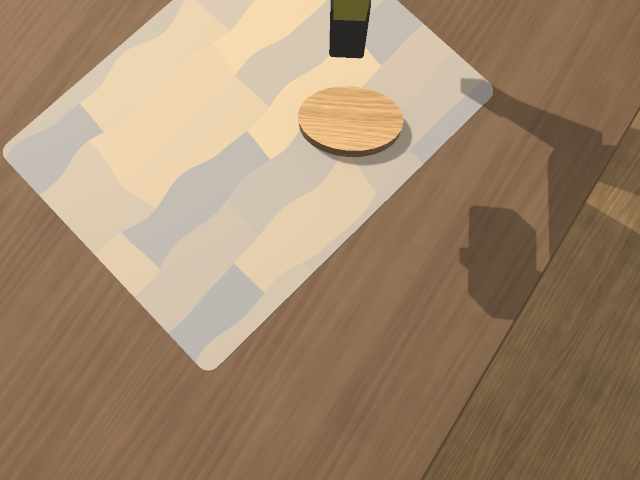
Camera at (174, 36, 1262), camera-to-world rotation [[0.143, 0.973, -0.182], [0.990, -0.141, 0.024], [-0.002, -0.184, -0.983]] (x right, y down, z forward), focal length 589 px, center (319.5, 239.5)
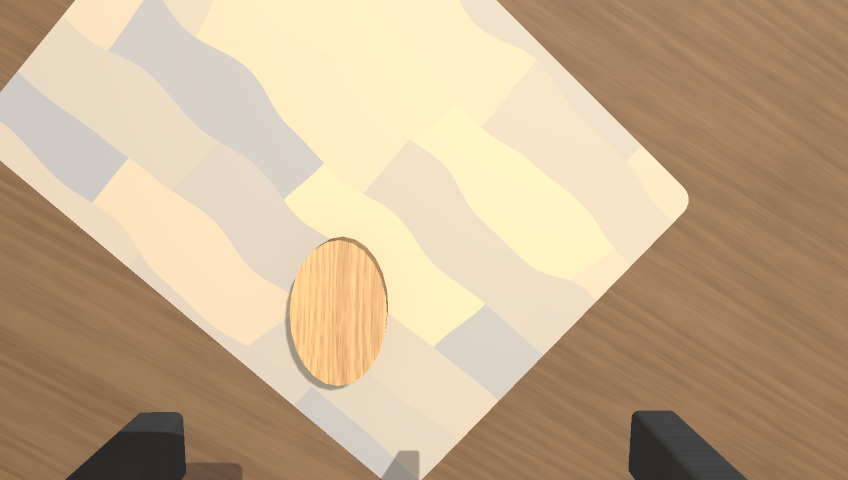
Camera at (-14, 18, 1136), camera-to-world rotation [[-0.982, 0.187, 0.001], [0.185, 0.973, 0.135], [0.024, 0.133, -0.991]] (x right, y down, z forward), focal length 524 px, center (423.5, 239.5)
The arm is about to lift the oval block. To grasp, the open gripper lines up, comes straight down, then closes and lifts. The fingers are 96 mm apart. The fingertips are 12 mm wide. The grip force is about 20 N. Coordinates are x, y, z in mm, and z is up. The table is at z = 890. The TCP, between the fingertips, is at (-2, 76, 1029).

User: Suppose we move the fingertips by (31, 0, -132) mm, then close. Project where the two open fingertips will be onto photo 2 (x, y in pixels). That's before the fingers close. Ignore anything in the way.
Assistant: (240, 308) and (447, 309)

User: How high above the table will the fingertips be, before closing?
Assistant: 7 mm

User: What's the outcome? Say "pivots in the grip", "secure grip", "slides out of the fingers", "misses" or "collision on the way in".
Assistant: secure grip

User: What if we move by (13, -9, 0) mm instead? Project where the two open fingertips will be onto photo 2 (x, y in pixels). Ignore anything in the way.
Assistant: (115, 418) and (565, 416)

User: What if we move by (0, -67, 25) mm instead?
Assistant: (2, 118) and (638, 125)

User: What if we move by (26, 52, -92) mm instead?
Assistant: (252, 456) and (490, 454)

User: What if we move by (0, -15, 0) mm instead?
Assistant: (167, 376) and (619, 375)
